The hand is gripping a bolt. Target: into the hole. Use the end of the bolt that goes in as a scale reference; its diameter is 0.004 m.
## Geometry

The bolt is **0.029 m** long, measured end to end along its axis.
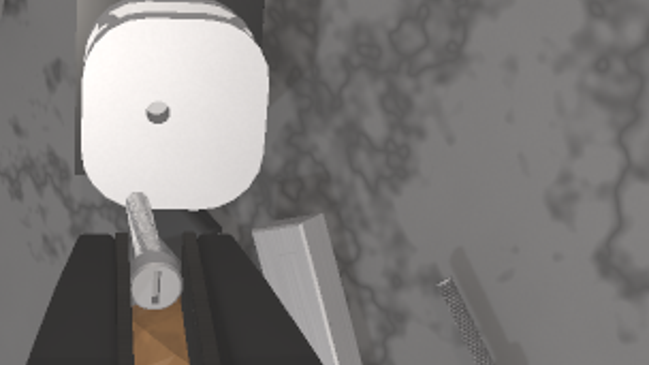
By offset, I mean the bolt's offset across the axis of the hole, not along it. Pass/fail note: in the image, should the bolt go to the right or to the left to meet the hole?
To the right
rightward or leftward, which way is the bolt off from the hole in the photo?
leftward
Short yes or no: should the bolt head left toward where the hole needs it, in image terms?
No
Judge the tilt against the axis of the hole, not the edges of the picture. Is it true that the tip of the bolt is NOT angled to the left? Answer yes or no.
no
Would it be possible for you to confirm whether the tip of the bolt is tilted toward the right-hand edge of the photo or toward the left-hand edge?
It is tilted toward the left-hand edge.
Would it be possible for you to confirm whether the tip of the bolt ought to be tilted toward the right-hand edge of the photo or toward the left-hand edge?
It ought to be tilted toward the right-hand edge.
